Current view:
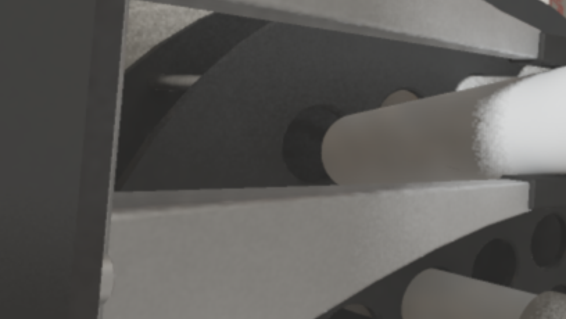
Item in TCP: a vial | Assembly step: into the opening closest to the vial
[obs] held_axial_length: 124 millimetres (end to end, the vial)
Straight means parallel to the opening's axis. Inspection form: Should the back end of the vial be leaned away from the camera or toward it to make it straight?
The back end should be leaned 7.6° away from the camera.
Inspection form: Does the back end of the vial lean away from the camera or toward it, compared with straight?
The back end leans 7.6° toward the camera.
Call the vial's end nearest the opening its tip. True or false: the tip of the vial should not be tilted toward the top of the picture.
False
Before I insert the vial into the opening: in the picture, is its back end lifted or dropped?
Lifted
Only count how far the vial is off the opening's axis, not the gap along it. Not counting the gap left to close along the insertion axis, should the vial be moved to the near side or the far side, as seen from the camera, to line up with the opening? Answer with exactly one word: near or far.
near
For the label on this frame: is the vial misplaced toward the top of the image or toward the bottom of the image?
Bottom
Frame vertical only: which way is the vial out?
Toward the bottom
